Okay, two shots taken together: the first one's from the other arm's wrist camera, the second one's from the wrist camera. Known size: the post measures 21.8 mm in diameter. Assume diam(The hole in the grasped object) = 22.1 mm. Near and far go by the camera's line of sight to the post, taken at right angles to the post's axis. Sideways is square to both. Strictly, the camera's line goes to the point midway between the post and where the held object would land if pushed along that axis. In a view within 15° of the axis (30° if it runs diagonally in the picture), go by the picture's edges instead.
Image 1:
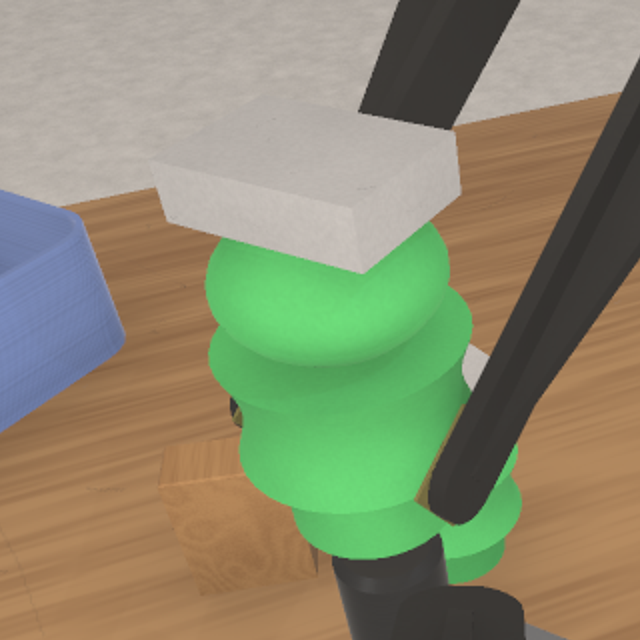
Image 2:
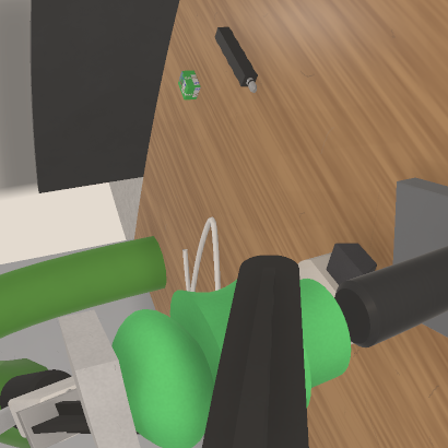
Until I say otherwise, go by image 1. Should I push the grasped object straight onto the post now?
Yes. It's lined up and straight, so slide it straight on.

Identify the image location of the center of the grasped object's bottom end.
(376, 500)

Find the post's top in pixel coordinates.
(386, 544)

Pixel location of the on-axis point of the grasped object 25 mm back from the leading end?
(354, 394)

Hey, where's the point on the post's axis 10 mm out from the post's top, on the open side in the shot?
(378, 507)

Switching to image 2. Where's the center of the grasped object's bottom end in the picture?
(318, 328)

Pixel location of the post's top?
(351, 316)

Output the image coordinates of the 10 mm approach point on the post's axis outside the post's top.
(324, 326)

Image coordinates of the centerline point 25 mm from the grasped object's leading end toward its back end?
(242, 354)

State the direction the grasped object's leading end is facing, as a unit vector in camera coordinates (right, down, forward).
[0.82, -0.15, 0.55]

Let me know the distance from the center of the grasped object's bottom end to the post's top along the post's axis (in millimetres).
12

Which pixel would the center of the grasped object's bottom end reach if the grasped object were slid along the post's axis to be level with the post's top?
(350, 316)

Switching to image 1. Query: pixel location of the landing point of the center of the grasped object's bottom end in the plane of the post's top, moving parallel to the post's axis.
(386, 545)
